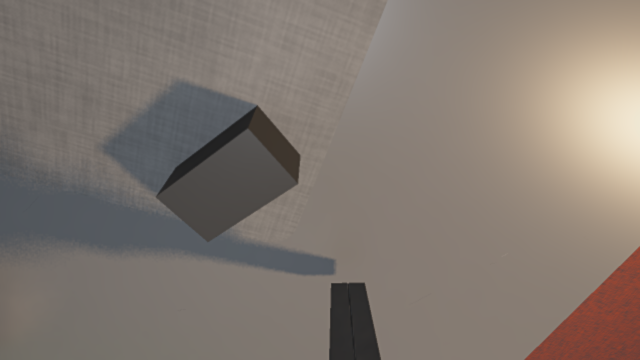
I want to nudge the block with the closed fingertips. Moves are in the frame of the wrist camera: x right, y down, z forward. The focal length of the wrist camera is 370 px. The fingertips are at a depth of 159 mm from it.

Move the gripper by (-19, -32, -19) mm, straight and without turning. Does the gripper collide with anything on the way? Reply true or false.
false

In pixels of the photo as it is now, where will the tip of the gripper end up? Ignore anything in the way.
(302, 221)

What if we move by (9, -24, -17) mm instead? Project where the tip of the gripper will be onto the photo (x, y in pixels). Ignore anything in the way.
(375, 241)
